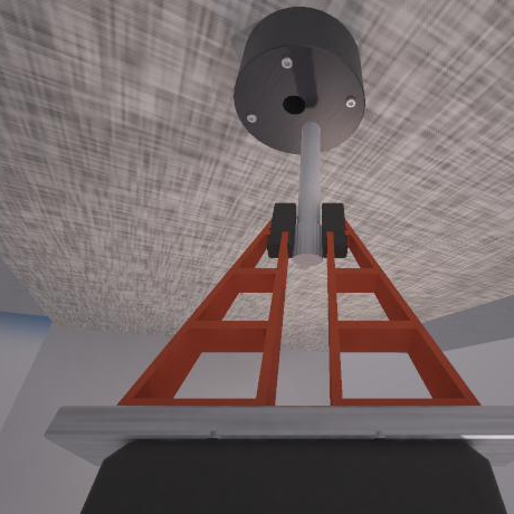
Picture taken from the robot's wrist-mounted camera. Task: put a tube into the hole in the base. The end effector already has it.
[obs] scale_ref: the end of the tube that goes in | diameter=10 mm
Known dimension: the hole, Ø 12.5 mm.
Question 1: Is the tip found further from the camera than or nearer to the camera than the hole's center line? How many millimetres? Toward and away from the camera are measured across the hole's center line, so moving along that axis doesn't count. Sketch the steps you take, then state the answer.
Tip at [311, 128], hole at [294, 105]
Gap along the axis ≈ 9.6 mm
Pushed straight in, it lands at [311, 116]
Its miss has a component of 10.1 px further from the camera
Scale that way ≈ 1.49 px/mm
Offset = 10.1 / 1.49 = 6.8 mm
=> 6.8 mm further

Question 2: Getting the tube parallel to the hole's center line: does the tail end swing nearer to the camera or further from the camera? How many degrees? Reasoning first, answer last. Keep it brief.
If it were straight, the tube would be seen about 41° from end-on
It's seen about 42° from end-on
Its tail end leans 42 - 41 = 1° further from the camera, so its tip points nearer to the camera
=> 1° nearer

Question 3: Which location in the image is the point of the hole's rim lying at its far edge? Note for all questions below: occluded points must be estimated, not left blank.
[294, 114]

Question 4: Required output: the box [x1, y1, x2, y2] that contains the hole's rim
[282, 95, 305, 114]

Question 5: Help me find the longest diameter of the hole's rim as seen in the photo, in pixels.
23

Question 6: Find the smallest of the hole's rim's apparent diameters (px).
19

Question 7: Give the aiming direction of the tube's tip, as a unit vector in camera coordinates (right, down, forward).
[0.00, -0.83, 0.55]
